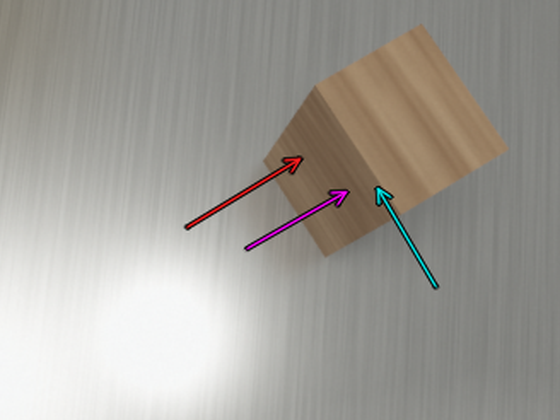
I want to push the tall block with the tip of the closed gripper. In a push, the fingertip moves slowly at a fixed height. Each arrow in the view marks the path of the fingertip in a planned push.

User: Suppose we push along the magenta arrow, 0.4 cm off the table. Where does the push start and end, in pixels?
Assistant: From (247, 248) to (346, 192)

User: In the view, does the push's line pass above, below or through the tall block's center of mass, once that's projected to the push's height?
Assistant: Below it

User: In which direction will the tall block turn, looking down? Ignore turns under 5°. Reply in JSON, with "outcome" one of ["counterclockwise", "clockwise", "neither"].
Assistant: {"outcome": "counterclockwise"}
